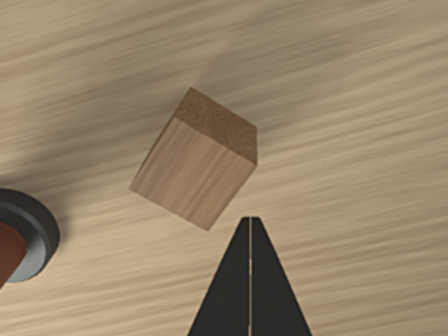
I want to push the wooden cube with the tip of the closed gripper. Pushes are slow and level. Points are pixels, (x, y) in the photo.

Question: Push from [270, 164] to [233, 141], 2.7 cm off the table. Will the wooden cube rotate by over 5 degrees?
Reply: Yes
